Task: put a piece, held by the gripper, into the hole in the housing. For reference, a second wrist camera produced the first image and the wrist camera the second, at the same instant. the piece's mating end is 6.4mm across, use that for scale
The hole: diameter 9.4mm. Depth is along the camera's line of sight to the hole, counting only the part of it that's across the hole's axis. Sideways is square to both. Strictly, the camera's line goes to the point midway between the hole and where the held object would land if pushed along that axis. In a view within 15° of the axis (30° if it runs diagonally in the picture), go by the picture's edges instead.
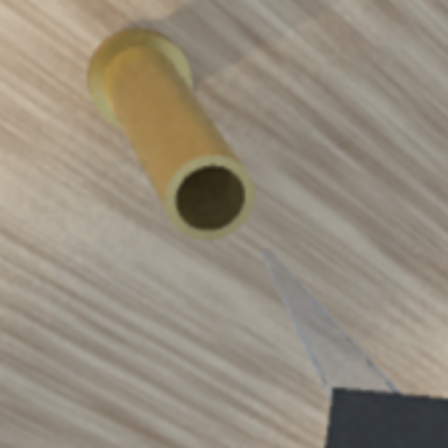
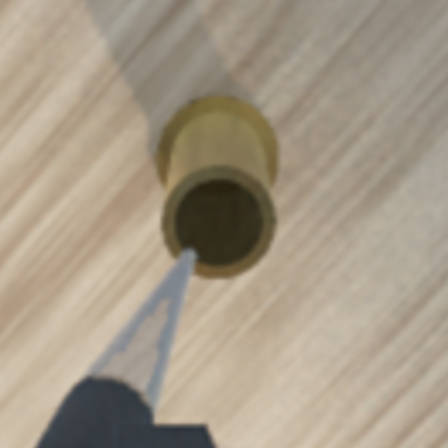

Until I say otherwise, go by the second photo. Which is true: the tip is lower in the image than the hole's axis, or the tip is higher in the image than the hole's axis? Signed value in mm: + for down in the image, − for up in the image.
-1.1
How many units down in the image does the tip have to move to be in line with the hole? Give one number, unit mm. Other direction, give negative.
1.1
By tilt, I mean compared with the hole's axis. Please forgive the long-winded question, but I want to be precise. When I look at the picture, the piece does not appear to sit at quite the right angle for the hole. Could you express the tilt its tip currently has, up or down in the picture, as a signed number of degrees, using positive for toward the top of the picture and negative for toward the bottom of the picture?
+3°
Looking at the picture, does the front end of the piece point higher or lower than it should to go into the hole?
higher
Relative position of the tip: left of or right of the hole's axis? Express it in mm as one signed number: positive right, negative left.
-2.8
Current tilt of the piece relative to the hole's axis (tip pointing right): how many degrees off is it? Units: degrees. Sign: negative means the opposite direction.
6
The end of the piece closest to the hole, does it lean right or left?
It leans right.
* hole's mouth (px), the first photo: (210, 198)
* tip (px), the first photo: (266, 253)
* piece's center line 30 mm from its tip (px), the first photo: (337, 359)
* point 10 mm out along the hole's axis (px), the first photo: (230, 231)
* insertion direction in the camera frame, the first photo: [-0.38, -0.54, 0.75]
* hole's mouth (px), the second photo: (218, 223)
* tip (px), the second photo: (189, 256)
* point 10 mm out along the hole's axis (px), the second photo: (218, 242)
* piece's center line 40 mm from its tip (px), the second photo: (115, 401)
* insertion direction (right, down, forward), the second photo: [0.11, -0.30, 0.95]
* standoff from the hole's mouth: 22.2 mm
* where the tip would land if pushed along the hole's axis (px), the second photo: (192, 212)
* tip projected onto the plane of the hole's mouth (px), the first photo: (218, 178)
